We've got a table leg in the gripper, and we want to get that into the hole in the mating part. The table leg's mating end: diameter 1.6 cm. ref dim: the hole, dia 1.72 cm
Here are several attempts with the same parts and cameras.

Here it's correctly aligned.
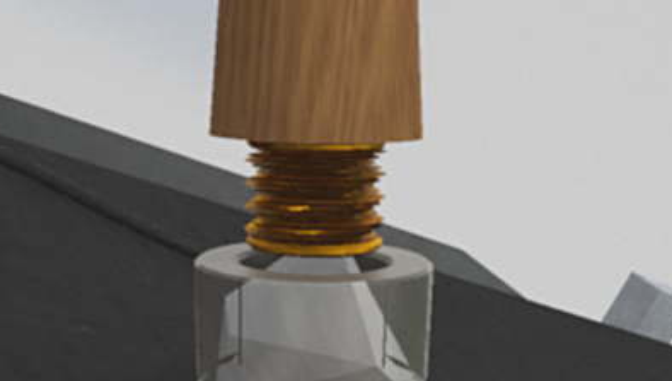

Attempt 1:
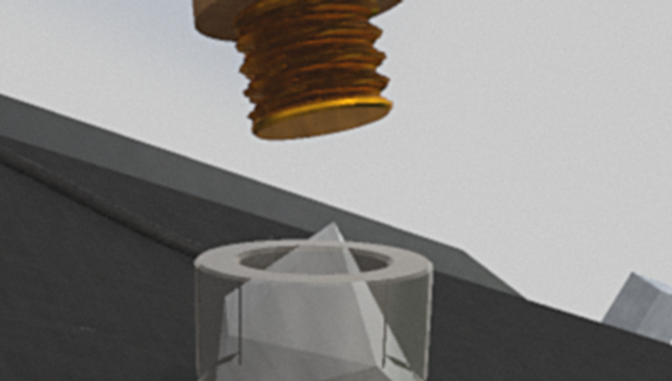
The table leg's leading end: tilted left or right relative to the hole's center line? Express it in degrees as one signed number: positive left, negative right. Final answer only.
-11
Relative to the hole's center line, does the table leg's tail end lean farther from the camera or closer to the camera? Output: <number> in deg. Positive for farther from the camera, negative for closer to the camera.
13
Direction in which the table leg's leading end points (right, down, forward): [0.17, 0.98, 0.10]

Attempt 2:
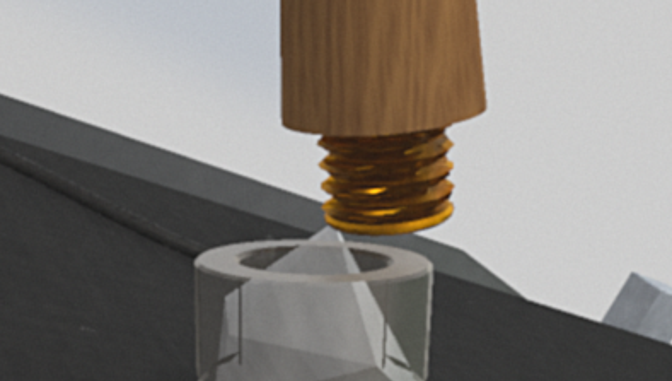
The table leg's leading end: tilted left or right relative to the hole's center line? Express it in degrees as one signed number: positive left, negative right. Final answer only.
-6
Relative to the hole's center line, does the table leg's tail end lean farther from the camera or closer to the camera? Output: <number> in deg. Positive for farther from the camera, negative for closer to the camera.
-8
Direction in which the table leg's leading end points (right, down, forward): [0.09, 0.90, 0.44]

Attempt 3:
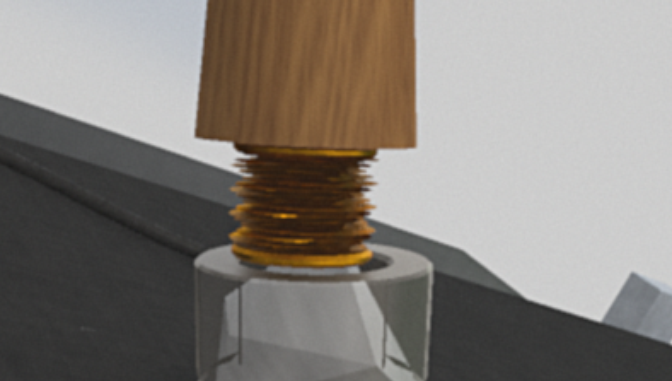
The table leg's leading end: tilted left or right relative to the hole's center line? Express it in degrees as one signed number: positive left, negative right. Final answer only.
2
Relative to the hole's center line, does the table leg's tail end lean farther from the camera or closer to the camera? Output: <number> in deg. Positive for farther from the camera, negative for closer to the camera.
2
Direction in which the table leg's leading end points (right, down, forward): [-0.04, 0.96, 0.29]

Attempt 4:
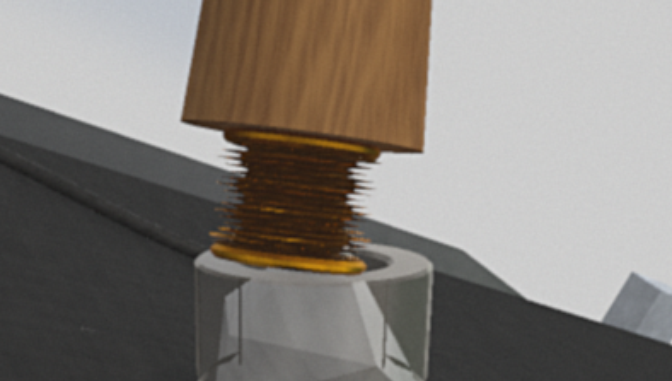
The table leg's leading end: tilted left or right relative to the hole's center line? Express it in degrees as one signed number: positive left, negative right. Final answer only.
6
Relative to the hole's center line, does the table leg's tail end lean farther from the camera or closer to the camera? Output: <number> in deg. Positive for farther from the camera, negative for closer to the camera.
7
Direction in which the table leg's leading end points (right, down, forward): [-0.12, 0.97, 0.20]

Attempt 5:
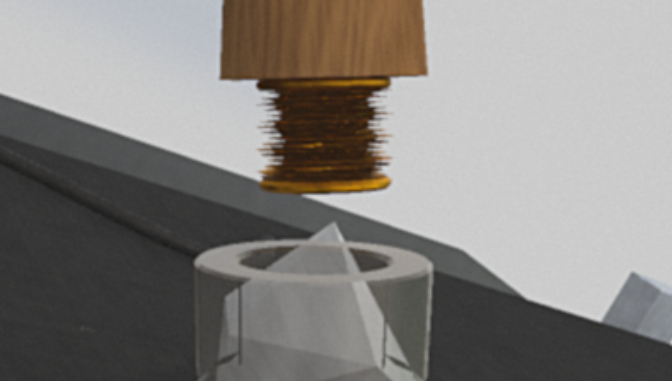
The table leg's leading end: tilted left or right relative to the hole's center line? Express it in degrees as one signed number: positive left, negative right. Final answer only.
-2
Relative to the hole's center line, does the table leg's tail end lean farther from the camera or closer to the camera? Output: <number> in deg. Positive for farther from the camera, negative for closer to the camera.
1
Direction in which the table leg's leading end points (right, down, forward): [0.02, 0.96, 0.29]

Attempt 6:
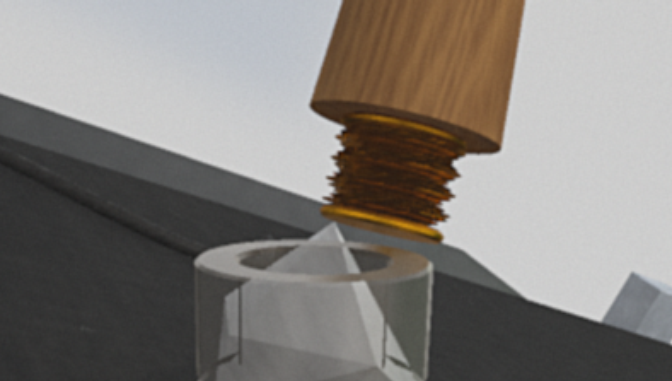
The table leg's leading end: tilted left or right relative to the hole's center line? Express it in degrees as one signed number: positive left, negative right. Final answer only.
12
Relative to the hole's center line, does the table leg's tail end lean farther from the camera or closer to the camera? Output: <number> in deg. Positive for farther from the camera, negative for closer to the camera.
12
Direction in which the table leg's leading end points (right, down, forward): [-0.23, 0.97, 0.12]

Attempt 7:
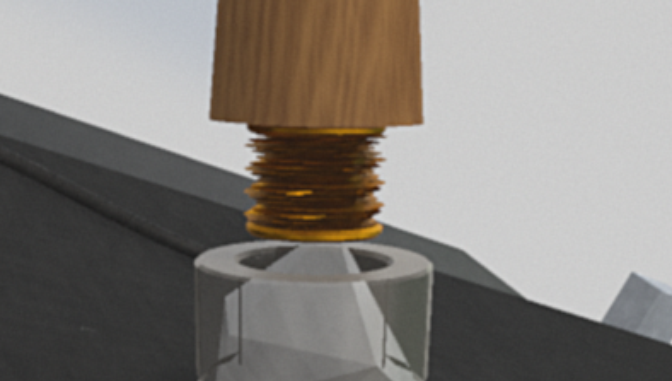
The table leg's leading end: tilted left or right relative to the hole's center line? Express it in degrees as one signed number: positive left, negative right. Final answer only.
0
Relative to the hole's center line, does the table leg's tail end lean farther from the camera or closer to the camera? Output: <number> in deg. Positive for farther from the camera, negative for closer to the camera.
0
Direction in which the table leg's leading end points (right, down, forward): [-0.02, 0.95, 0.32]
